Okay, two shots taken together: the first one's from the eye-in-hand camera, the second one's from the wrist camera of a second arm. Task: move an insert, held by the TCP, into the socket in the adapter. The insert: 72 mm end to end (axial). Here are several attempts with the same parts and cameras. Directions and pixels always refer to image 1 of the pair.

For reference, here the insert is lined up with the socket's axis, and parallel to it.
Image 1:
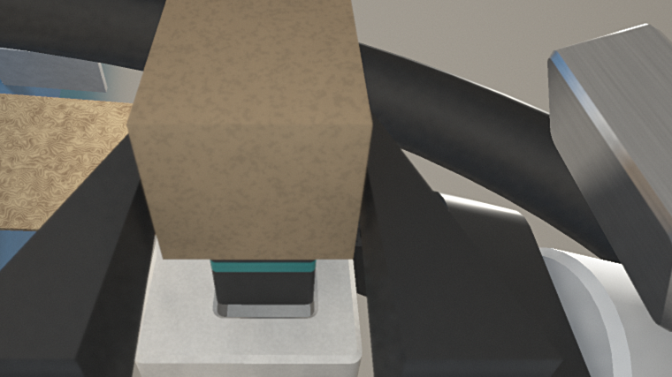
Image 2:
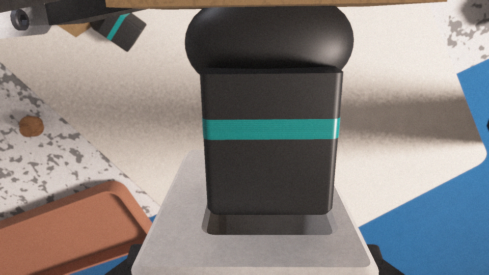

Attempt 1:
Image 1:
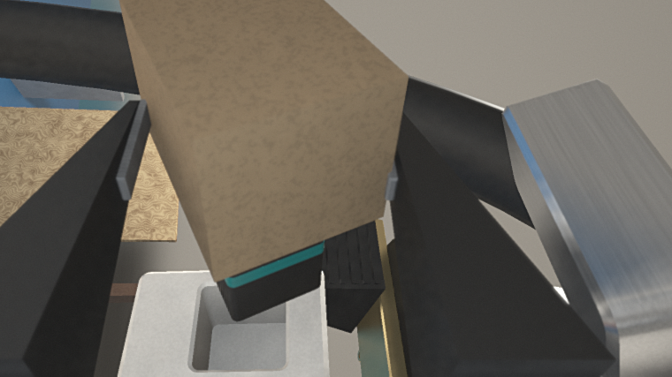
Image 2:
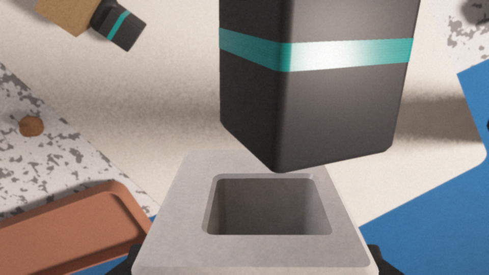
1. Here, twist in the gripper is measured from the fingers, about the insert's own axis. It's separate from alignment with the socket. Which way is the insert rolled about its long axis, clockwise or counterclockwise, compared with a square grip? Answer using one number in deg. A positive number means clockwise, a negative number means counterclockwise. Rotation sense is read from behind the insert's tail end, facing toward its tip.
-25

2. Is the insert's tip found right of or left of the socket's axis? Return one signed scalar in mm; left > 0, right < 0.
-8
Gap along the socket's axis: 17 mm
